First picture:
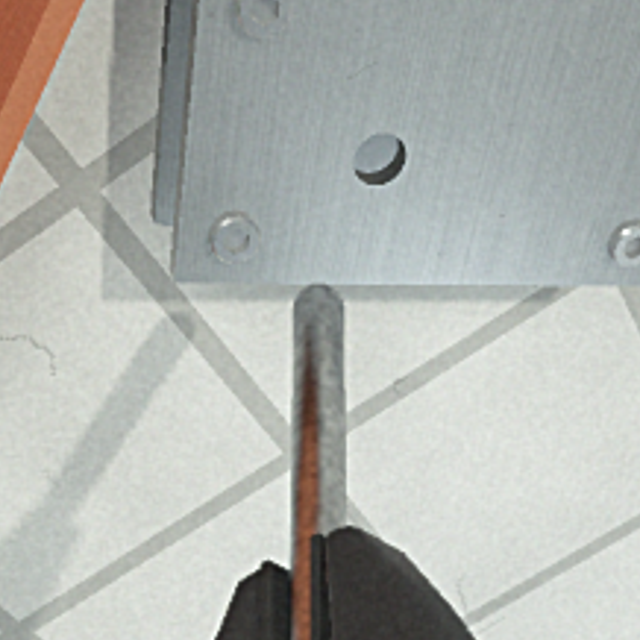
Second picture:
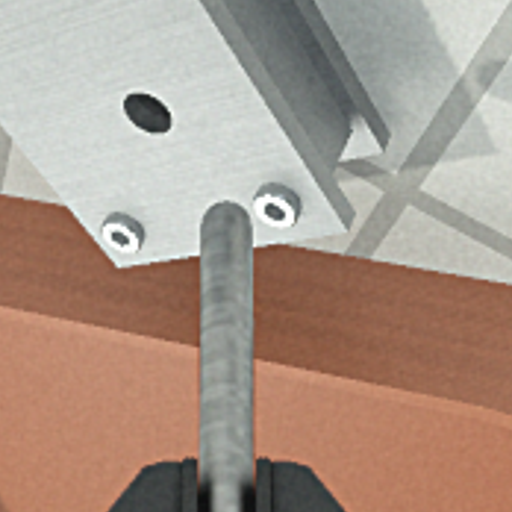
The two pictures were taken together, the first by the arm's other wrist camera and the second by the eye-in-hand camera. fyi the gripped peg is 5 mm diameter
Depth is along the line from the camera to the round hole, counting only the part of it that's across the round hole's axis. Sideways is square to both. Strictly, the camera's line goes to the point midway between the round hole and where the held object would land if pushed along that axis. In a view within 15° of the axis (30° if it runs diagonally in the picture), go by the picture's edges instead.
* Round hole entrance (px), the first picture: (379, 159)
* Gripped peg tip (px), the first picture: (318, 290)
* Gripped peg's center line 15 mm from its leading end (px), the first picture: (318, 417)
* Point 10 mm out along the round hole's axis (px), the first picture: (410, 211)
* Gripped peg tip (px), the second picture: (226, 207)
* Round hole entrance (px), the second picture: (147, 113)
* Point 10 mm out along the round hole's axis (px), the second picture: (107, 185)
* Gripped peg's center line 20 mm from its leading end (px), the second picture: (226, 380)
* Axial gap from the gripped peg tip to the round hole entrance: 8.0 mm
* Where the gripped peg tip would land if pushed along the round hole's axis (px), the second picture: (256, 148)
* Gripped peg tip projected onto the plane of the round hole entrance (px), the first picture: (298, 247)
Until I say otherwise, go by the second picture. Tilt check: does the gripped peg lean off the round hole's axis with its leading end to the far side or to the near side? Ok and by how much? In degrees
8 degrees to the far side
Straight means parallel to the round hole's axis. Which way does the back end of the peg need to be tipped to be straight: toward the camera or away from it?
The back end needs to be tipped away from the camera.
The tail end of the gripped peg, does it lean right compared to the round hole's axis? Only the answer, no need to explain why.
Yes
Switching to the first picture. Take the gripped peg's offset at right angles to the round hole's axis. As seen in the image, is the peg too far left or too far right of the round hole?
Too far left
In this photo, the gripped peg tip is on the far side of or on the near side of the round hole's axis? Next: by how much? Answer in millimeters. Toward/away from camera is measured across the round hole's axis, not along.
3.9 mm to the far side
